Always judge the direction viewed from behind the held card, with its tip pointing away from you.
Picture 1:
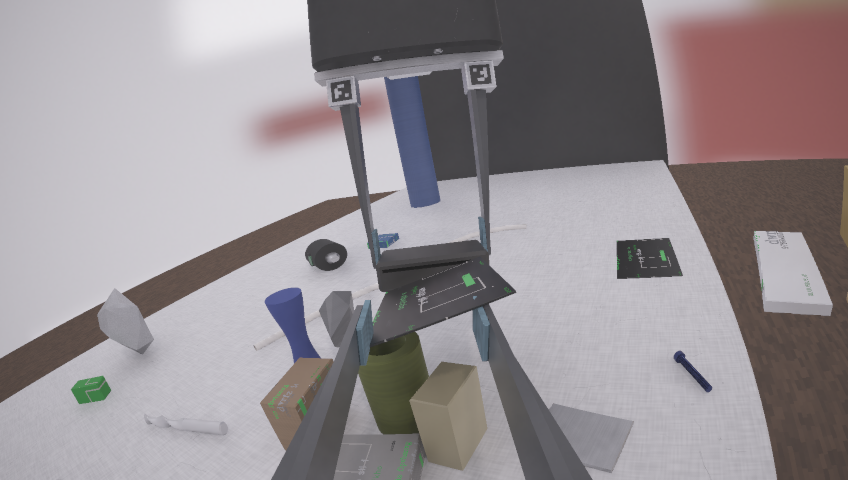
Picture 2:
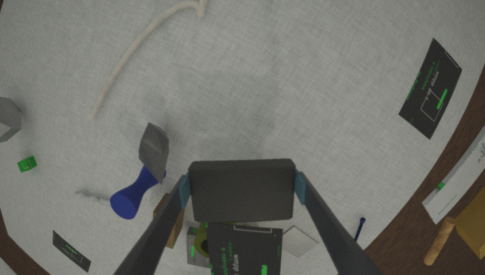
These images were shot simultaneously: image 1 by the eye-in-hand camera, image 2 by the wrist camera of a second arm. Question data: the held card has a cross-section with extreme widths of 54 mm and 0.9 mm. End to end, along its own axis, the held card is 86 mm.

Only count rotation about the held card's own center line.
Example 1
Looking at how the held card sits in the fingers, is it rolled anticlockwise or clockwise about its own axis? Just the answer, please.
Anticlockwise
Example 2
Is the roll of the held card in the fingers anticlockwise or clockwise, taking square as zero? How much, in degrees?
Anticlockwise, 19 deg
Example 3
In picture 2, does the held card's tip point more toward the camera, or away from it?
Toward
